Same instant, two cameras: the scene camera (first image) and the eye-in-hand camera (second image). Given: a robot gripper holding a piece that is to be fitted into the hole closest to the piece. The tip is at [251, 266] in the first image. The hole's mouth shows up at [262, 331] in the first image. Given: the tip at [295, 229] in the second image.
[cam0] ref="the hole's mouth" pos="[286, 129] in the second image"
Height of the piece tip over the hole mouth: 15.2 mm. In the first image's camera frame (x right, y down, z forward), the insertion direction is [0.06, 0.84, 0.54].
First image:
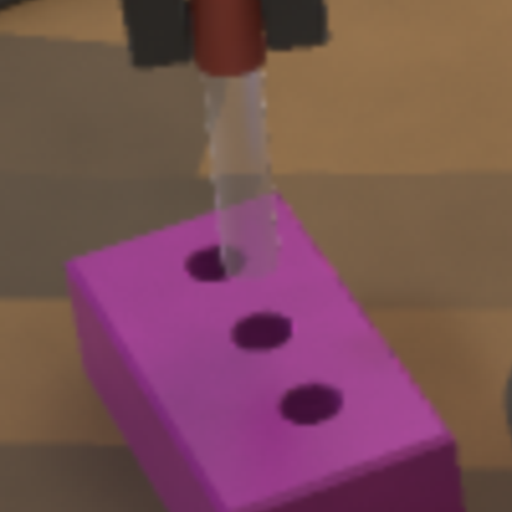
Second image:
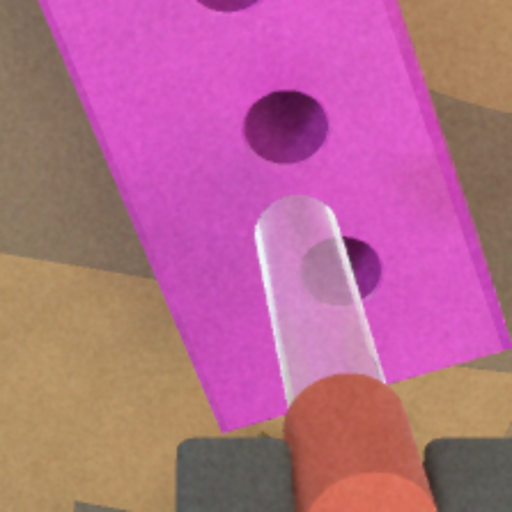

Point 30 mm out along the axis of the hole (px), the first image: [238, 177]
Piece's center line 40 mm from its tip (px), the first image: [229, 37]
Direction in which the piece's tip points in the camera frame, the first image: [0.03, 0.90, 0.44]
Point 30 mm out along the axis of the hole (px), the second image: [307, 288]
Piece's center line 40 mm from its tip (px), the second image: [352, 457]
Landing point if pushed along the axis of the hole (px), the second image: [286, 153]
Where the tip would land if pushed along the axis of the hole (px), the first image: [263, 343]
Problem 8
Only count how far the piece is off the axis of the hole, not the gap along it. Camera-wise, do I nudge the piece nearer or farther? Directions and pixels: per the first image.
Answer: farther
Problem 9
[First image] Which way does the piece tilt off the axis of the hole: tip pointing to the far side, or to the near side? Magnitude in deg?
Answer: Near side, 6 deg
